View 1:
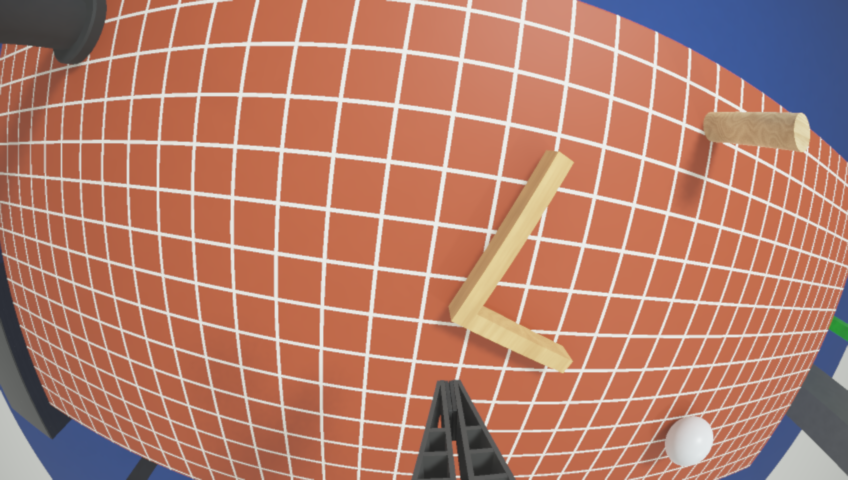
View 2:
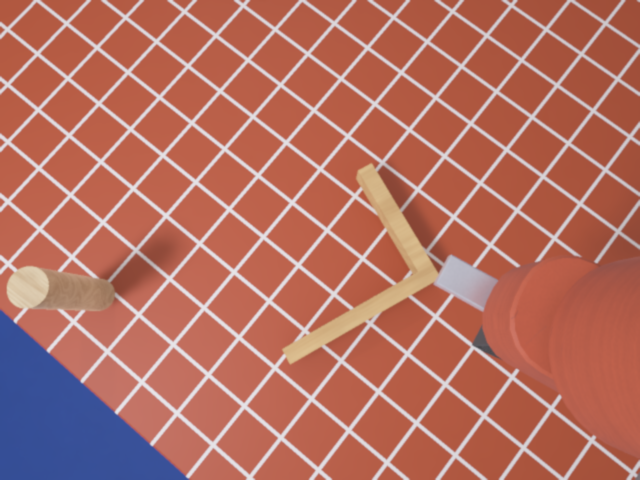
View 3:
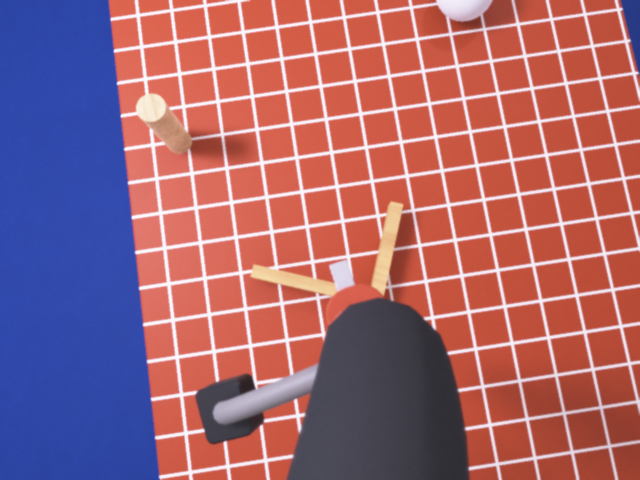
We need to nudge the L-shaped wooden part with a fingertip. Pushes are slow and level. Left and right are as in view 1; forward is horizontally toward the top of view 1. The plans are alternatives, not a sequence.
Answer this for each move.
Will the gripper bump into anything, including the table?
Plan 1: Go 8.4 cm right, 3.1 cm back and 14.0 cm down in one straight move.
No
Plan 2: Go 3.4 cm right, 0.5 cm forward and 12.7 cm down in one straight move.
No
